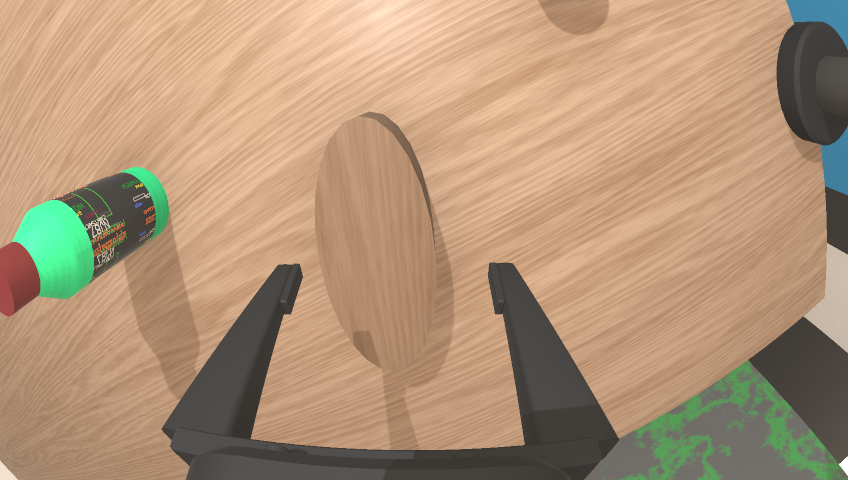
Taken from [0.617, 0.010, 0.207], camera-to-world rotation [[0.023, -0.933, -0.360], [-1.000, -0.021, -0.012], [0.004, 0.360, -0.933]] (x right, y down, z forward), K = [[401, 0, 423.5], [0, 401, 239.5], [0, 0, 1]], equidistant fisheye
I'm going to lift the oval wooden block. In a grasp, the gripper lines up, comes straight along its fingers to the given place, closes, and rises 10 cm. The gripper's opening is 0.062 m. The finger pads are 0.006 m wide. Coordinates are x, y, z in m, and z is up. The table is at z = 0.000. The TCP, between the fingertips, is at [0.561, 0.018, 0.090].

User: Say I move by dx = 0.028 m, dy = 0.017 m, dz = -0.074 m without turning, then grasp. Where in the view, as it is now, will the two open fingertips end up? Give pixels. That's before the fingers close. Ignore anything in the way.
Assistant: [307, 153] and [433, 149]

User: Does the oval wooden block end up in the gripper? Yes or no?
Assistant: Yes
